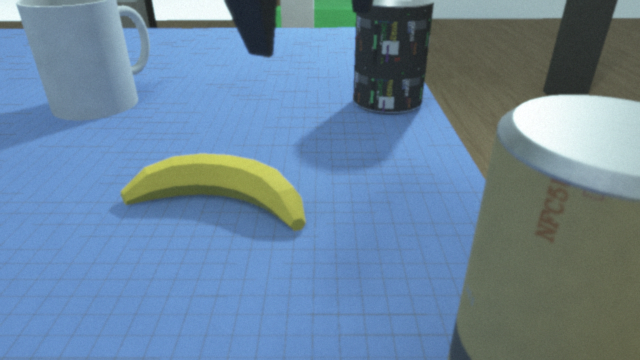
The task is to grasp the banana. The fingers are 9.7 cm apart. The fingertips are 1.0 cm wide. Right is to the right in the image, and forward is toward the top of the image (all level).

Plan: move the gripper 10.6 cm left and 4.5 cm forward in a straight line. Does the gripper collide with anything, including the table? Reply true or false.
false
